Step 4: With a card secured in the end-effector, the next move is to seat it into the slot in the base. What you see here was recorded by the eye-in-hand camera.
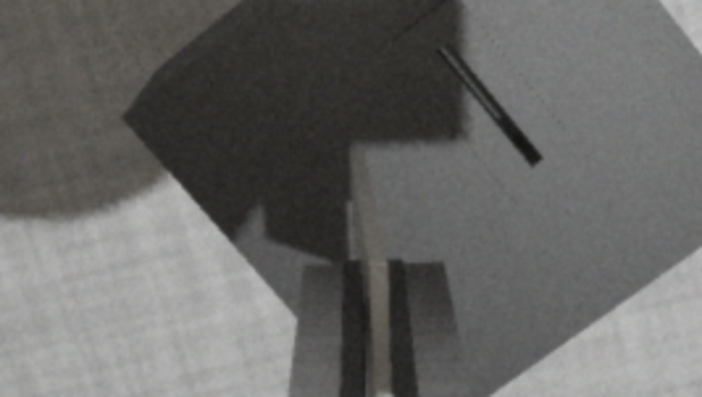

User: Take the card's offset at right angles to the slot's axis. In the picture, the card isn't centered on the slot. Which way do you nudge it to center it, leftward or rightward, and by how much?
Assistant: Rightward, 24.6 mm

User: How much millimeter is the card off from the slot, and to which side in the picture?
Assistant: 24.6 mm to the left

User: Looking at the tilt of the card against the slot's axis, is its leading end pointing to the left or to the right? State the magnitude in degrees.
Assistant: Left, 2.0 degrees

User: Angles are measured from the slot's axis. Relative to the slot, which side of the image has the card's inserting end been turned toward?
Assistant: Left

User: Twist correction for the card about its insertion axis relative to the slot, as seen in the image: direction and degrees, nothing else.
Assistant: counterclockwise 36.4°

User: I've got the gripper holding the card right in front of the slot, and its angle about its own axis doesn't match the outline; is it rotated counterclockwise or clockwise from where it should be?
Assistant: It's rotated 36.4° clockwise from where it should be.

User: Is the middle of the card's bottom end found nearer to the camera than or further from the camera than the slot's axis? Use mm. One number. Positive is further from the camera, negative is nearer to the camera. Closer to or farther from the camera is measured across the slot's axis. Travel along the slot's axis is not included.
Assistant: 10.0

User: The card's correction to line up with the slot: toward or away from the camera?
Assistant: Toward

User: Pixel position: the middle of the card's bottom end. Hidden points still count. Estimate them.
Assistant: x=359, y=222

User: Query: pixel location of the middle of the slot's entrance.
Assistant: x=490, y=105

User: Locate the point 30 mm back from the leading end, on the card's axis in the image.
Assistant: x=380, y=351

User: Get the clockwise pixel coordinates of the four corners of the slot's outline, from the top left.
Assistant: x=436, y=51, x=448, y=41, x=544, y=158, x=531, y=167

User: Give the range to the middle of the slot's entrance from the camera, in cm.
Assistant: 12.8 cm

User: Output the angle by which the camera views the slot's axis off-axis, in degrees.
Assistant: 22.5 degrees

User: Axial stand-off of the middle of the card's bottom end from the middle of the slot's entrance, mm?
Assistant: 5.6 mm

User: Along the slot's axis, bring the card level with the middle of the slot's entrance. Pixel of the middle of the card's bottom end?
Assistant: x=358, y=205
